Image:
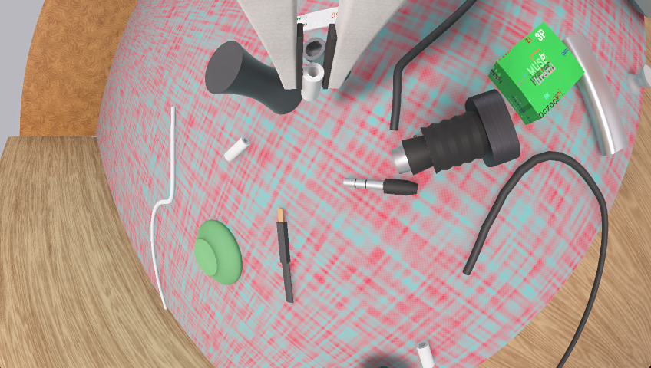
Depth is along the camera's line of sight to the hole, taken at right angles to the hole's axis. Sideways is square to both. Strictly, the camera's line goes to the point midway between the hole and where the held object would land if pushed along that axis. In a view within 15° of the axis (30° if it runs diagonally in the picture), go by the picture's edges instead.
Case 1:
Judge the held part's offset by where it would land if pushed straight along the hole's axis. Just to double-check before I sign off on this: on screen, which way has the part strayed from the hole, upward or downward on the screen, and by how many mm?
Downward, 23 mm

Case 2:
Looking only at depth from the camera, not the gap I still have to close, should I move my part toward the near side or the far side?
Toward the far side.

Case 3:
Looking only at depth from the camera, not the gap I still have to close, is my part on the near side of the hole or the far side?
It's on the near side.

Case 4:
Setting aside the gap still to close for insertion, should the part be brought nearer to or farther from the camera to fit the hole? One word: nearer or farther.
farther

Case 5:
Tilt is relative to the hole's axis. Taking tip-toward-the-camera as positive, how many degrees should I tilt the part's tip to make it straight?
22 degrees

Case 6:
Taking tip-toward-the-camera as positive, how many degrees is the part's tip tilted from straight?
-22 degrees

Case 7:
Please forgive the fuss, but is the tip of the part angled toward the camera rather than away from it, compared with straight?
No

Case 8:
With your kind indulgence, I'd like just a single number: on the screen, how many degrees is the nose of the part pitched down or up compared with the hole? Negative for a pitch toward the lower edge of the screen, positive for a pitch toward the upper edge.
-24°

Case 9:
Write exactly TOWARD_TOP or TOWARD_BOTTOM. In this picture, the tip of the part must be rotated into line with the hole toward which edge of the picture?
TOWARD_TOP

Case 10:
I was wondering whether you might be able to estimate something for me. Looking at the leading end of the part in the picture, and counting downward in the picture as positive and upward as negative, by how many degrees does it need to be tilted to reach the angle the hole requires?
-24°
